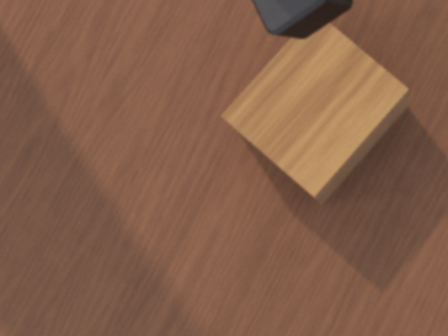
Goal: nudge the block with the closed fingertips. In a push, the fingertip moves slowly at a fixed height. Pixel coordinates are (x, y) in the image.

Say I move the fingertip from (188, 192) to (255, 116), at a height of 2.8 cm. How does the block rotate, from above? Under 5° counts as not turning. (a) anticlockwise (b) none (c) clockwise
c
